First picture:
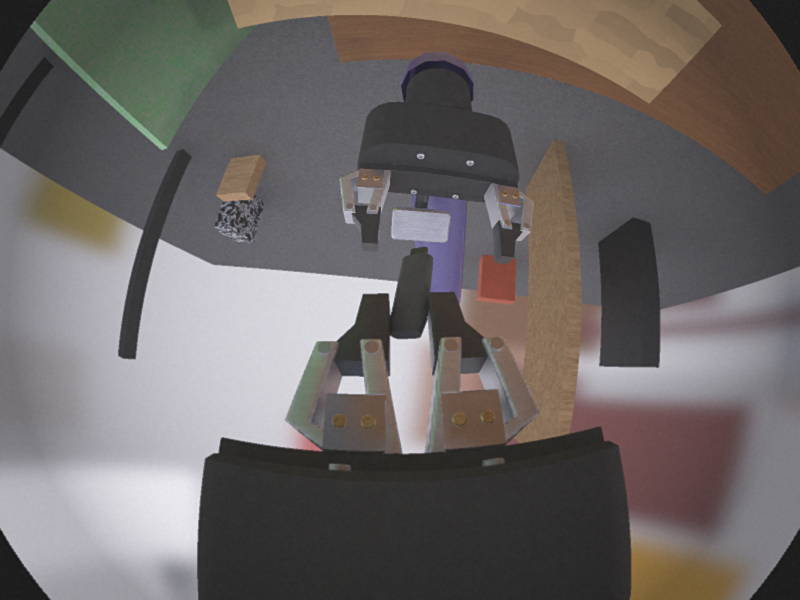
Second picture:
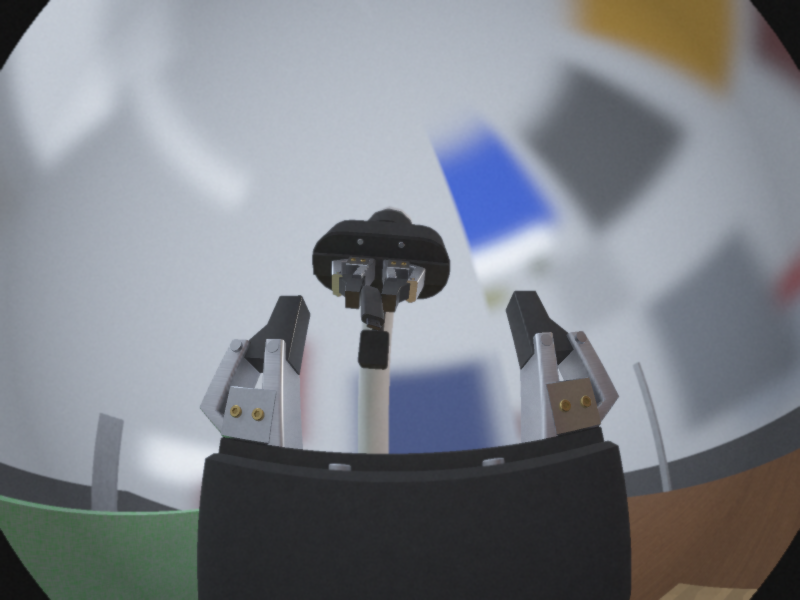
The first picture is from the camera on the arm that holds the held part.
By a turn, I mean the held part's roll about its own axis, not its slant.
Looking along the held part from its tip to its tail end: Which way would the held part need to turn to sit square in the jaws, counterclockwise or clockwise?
counterclockwise
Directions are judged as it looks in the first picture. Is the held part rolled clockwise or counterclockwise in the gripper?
counterclockwise
